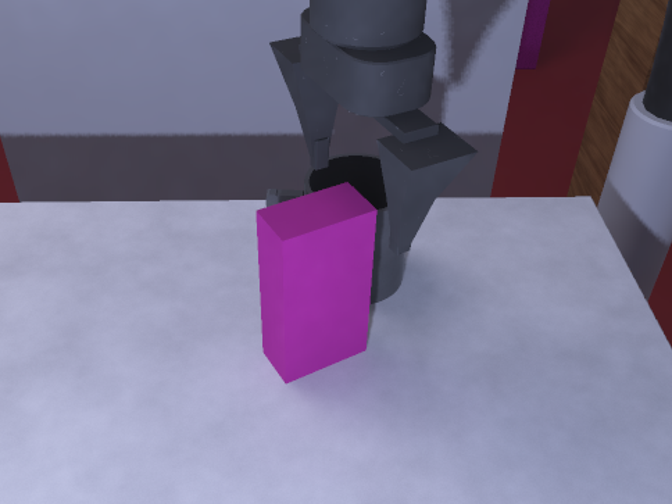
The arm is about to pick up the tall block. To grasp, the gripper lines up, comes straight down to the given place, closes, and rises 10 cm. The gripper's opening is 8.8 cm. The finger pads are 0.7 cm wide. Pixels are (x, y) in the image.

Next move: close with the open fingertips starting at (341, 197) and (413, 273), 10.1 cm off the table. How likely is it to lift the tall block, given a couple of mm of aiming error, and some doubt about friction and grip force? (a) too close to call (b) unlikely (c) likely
a
